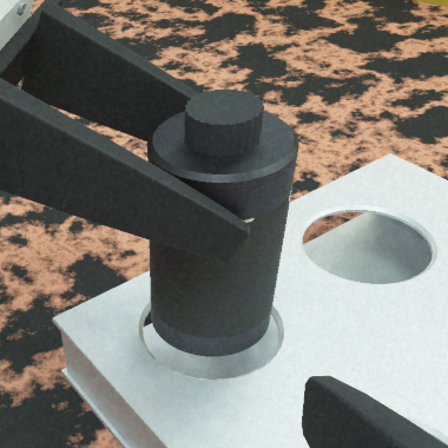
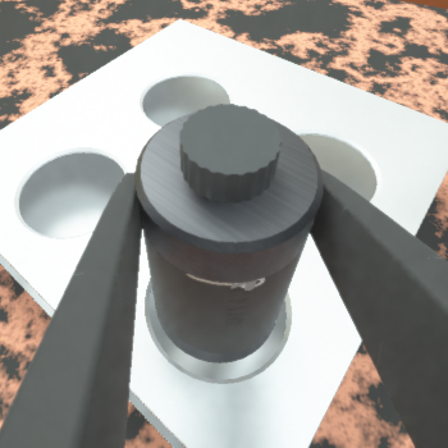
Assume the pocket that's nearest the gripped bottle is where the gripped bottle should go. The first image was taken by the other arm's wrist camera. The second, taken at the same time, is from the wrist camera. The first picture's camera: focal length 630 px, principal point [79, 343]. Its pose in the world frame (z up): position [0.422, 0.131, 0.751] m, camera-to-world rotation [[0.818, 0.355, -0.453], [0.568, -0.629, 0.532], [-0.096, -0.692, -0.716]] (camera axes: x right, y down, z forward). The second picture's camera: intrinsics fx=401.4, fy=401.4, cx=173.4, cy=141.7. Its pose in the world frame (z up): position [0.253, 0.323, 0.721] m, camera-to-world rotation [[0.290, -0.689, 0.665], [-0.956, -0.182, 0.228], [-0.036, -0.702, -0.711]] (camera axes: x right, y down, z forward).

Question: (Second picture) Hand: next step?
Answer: It's lined up and straight, so guide it straight in.
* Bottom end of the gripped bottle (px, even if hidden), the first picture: [209, 316]
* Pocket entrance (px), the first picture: [210, 326]
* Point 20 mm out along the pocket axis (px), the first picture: [212, 295]
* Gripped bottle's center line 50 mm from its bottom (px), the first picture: [215, 231]
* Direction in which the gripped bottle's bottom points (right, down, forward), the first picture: [0.10, 0.69, 0.72]
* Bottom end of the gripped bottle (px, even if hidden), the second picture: [215, 298]
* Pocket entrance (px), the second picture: [217, 301]
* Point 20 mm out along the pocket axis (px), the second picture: [219, 281]
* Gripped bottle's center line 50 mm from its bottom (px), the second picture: [220, 241]
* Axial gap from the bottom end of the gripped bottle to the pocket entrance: 0.0052 m
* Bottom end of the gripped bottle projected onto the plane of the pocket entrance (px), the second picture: [215, 303]
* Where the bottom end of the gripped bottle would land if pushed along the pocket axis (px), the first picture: [208, 324]
